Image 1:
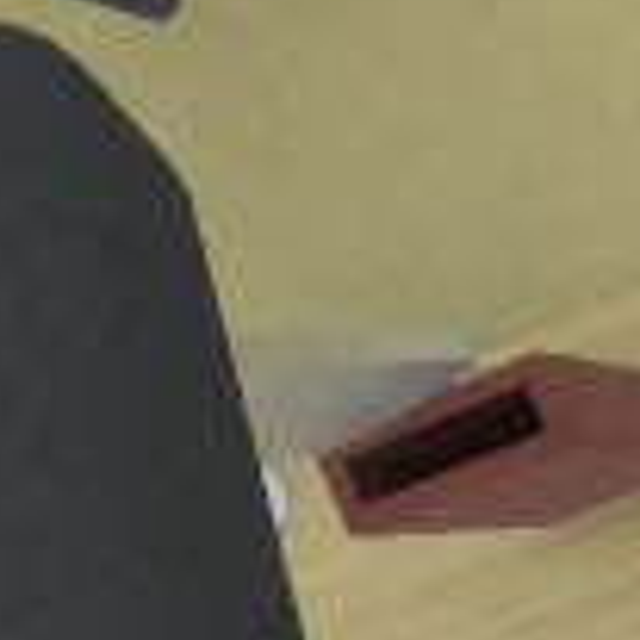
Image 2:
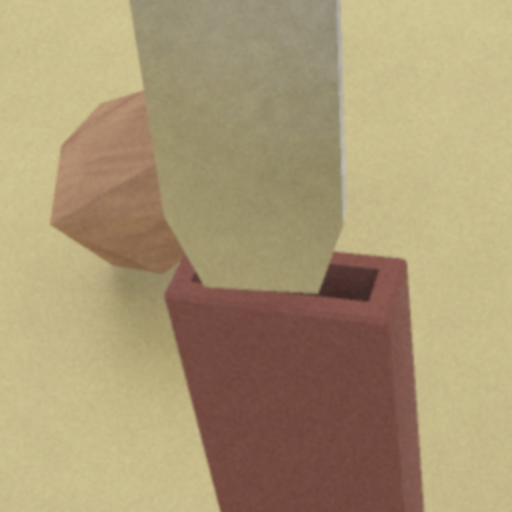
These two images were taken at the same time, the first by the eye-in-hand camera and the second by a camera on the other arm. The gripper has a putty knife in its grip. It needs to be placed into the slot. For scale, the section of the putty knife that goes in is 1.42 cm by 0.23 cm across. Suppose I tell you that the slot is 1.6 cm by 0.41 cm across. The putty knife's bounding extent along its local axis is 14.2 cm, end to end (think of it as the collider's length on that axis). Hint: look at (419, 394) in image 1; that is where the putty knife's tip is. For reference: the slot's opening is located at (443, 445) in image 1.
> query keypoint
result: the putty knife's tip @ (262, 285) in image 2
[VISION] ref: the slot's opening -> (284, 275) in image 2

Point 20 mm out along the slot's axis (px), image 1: (376, 442)
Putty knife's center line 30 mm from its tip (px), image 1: (290, 399)
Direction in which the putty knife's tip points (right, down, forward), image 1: [0.52, 0.11, 0.85]
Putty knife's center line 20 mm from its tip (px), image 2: (242, 83)
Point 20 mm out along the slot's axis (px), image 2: (252, 81)
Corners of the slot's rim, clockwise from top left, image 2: (205, 250), (379, 269), (368, 302), (190, 281)
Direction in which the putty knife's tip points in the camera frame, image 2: [0.06, 0.69, 0.72]
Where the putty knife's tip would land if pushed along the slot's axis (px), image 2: (266, 307)
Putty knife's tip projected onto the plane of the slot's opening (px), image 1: (427, 395)
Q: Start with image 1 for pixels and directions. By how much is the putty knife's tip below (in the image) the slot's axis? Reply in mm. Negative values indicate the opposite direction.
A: -4
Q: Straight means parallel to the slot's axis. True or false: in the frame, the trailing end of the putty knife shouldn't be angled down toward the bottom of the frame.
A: True
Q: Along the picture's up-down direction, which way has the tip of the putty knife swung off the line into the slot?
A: Upward
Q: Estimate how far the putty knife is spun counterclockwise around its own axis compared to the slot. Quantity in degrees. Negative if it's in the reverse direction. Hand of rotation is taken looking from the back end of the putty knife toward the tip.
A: 8
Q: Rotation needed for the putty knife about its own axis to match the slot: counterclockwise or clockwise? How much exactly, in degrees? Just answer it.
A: Clockwise, 8 deg
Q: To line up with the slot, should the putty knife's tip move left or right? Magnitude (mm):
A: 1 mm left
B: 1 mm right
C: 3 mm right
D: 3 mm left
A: B
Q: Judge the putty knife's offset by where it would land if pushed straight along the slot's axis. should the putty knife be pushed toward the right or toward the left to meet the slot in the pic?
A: toward the right
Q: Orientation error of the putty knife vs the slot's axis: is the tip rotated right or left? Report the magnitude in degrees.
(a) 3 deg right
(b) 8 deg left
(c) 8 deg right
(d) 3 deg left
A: a
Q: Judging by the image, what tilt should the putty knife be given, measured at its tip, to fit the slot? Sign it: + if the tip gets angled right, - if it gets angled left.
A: -3°
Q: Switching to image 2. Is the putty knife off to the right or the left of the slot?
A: It's off to the left.
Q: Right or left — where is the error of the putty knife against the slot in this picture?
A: Left
